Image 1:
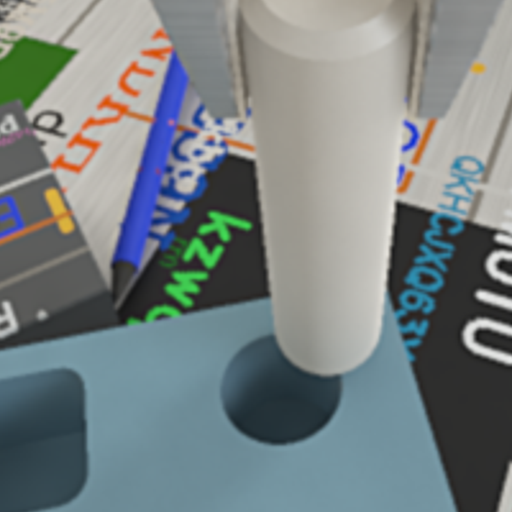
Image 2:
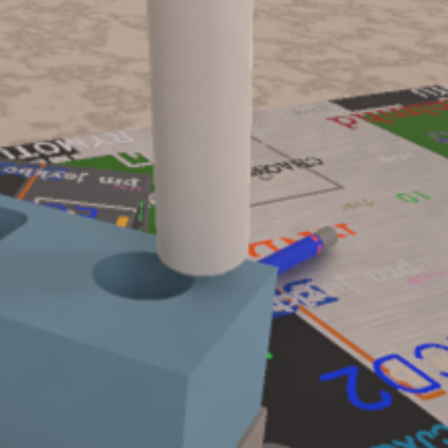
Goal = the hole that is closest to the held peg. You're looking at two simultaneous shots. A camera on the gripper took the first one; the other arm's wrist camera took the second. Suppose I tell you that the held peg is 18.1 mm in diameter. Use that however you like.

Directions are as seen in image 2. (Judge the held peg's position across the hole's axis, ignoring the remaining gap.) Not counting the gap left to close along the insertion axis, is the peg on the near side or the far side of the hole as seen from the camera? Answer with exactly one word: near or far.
far

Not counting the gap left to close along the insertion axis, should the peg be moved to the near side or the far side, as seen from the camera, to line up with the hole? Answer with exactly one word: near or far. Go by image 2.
near

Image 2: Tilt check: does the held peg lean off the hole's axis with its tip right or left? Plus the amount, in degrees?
5° right

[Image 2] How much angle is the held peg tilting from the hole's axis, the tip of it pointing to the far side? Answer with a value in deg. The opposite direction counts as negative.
9

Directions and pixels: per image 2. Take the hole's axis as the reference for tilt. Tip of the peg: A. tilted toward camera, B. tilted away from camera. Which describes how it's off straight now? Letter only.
B
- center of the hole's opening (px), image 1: (281, 386)
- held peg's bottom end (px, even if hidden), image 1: (327, 326)
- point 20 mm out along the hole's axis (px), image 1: (274, 319)
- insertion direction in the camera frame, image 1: [0.02, 0.74, 0.68]
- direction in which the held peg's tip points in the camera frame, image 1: [0.00, 0.60, 0.80]
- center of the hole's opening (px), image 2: (143, 274)
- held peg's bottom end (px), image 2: (202, 255)
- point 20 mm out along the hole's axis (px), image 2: (149, 182)
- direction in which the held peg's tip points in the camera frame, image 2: [0.05, 0.84, 0.54]
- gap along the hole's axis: 3.8 mm
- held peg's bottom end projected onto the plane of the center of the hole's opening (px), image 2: (201, 272)
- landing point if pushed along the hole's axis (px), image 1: (328, 339)
